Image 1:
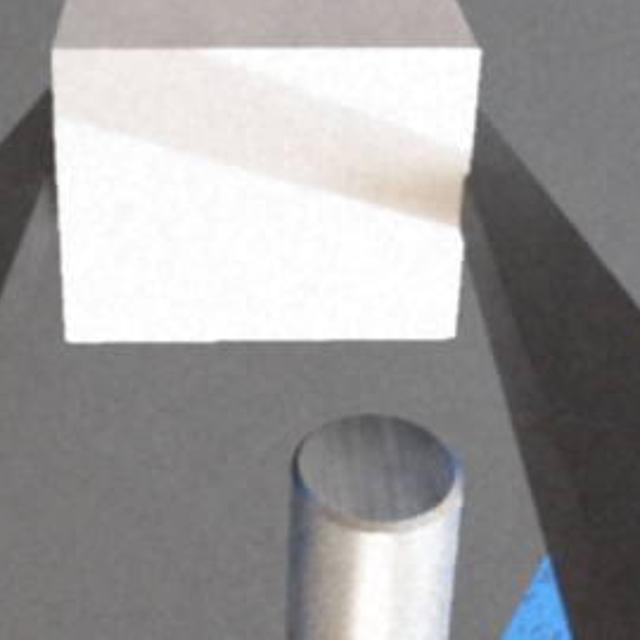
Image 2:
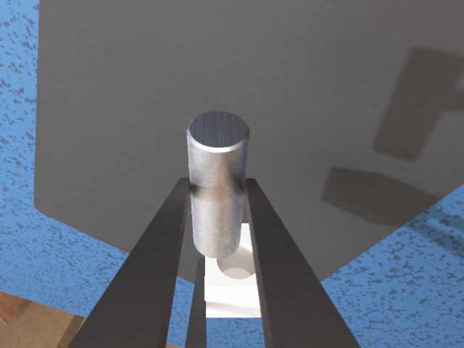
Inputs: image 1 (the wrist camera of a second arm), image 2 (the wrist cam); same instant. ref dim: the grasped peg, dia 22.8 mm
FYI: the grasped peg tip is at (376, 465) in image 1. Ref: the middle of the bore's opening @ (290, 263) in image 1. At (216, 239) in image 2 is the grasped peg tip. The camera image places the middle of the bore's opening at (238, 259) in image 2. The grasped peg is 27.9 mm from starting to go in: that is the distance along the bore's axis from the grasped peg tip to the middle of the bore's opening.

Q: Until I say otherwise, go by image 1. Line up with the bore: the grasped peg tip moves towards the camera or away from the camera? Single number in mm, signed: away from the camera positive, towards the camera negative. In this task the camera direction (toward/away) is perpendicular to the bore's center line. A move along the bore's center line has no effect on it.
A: 4.1

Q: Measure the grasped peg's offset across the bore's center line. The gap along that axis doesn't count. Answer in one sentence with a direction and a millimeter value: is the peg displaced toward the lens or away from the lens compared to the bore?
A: It is displaced 4.1 mm toward the lens.
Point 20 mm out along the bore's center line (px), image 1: (286, 390)
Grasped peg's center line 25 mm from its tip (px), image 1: (367, 605)
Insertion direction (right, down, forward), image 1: [0.02, -0.92, -0.40]
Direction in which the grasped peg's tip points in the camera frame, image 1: [0.02, -0.92, -0.40]
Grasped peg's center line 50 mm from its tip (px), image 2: (217, 167)
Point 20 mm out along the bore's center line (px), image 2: (240, 238)
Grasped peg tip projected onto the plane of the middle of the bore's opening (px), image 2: (216, 268)
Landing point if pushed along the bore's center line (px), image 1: (388, 287)
